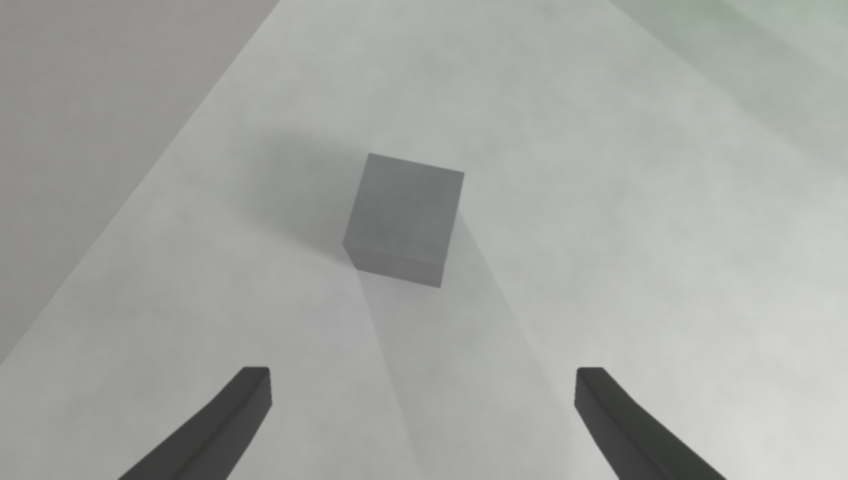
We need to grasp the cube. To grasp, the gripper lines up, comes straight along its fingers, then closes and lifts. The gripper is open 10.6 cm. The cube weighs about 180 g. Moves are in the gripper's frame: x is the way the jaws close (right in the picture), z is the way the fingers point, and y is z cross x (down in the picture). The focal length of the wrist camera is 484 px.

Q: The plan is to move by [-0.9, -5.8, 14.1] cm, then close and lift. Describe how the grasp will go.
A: It's held firmly, and lifts cleanly.

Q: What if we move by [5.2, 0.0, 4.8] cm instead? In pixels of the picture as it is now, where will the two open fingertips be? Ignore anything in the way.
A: [420, 332] and [658, 333]

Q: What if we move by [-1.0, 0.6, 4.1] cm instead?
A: [277, 353] and [521, 353]

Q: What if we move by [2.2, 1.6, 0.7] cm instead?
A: [339, 417] and [626, 417]

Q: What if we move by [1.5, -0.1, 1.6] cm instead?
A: [322, 364] and [601, 364]

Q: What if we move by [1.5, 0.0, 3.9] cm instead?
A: [334, 340] and [582, 341]

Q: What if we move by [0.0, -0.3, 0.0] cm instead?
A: [270, 379] and [575, 380]

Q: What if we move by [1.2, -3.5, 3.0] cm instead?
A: [318, 267] and [588, 267]
